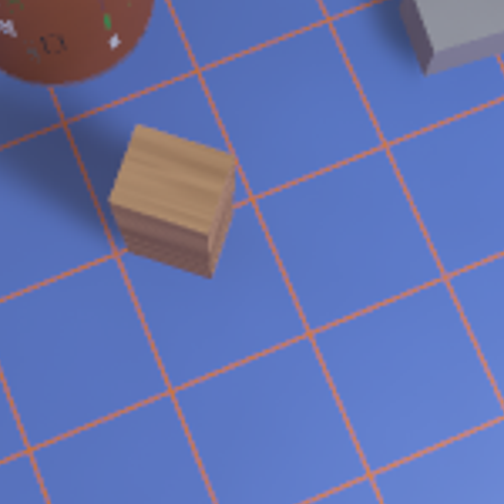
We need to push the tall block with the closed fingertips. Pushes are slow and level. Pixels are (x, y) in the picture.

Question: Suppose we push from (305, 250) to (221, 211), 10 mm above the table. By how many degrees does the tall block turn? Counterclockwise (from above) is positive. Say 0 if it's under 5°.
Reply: 37
